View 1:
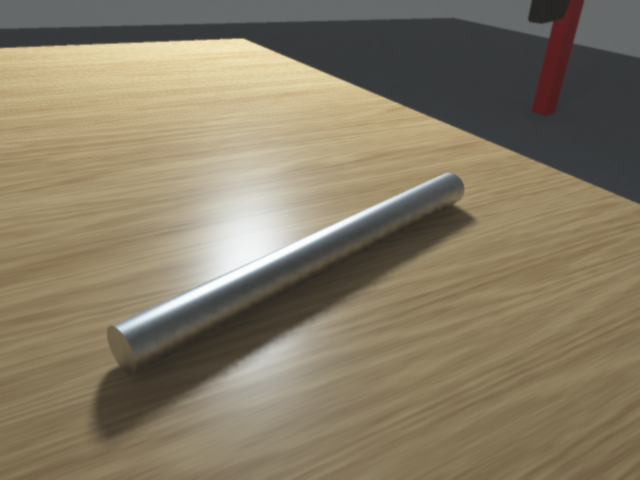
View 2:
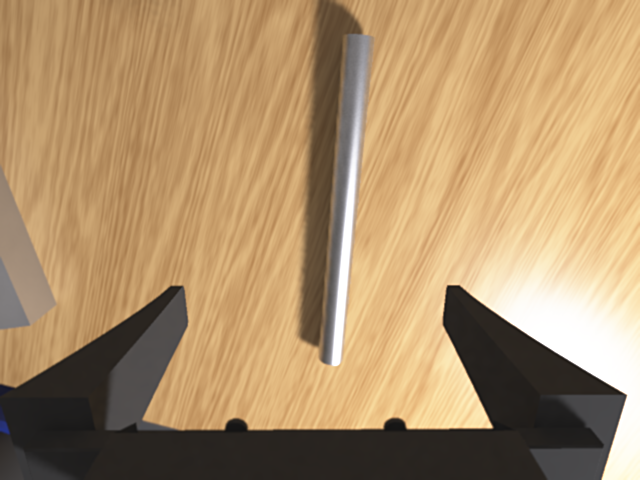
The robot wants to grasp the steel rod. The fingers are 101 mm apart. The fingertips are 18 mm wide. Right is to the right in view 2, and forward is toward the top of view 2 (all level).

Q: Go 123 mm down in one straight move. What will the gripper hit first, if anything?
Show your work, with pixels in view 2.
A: Path of the gripper's tip: (315, 304) to (315, 217)
Height above the table: 114 mm to -9 mm
After 114 mm, a finger hits the table at (397, 231).
Answer: The table
